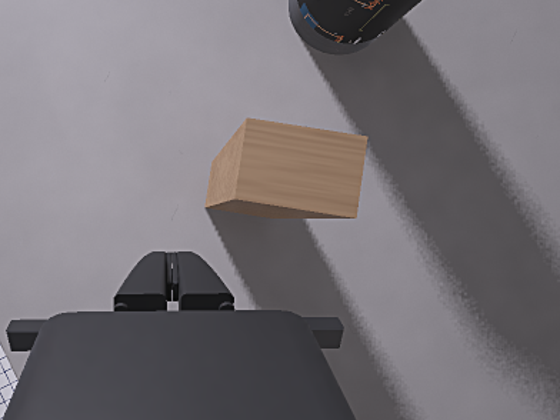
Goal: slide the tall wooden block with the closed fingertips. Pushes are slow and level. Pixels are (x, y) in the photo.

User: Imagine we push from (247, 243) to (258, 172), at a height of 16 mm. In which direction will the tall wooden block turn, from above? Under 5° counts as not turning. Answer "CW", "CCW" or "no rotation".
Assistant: CCW
